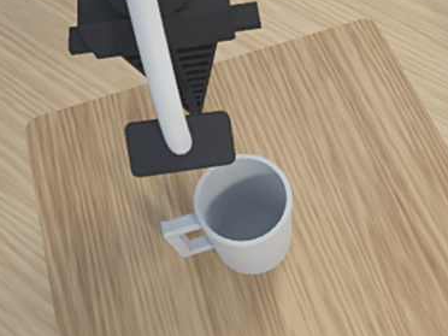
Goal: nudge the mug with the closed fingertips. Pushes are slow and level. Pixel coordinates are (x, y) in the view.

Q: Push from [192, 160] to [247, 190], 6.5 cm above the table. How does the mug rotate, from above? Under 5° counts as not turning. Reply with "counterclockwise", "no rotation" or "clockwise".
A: clockwise
